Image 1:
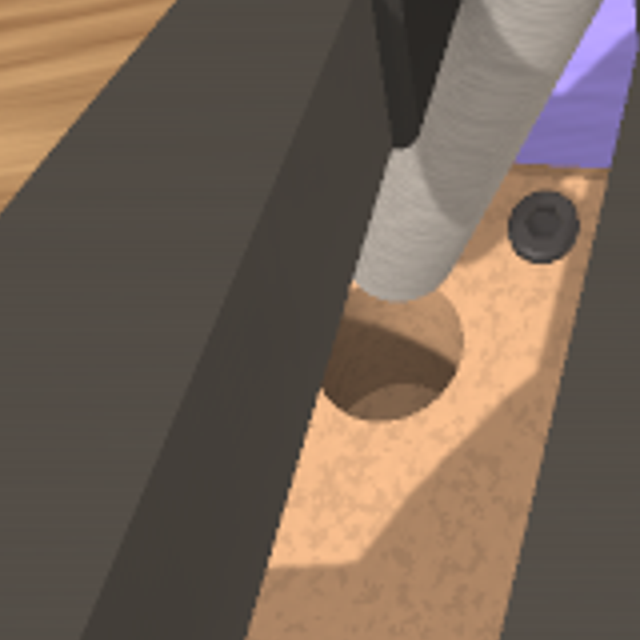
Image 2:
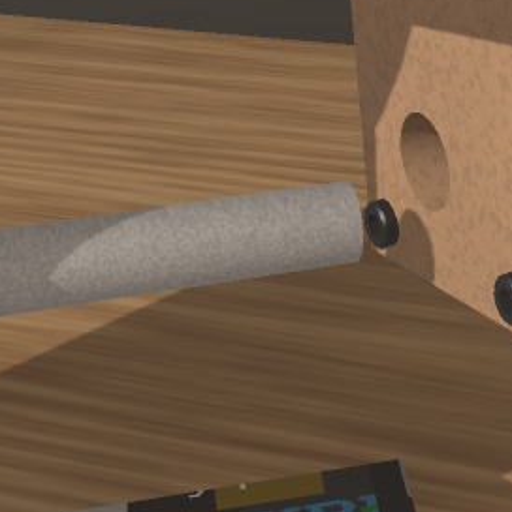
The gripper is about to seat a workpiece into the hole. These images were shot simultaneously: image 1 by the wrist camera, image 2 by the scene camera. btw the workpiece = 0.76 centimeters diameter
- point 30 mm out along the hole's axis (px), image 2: (121, 240)
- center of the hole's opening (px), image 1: (389, 348)
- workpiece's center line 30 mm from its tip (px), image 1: (486, 70)
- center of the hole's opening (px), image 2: (424, 161)
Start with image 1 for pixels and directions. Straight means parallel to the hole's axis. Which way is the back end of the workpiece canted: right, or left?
It's canted right.
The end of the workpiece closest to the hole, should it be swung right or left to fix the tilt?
It should be swung right.
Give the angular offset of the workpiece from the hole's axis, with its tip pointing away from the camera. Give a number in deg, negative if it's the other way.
6
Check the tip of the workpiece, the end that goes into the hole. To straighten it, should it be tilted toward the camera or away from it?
Toward the camera
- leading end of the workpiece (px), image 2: (351, 221)
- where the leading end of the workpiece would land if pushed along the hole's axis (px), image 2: (426, 201)
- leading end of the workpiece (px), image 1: (401, 243)
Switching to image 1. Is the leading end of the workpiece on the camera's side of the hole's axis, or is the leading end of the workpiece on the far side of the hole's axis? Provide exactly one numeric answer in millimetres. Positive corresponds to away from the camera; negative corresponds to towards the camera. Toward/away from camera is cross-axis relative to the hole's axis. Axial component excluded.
3.9
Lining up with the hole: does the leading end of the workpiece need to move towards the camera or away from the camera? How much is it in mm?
towards, 3.9 mm
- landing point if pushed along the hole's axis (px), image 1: (404, 288)
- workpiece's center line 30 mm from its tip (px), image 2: (19, 269)
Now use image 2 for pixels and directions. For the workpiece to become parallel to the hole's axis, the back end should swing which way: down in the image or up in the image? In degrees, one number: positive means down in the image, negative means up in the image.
7
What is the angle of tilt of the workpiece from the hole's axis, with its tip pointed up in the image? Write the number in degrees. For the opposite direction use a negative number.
-7
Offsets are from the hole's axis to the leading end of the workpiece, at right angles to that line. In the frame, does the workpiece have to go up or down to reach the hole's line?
It has to go up in the frame.
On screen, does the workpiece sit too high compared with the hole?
No
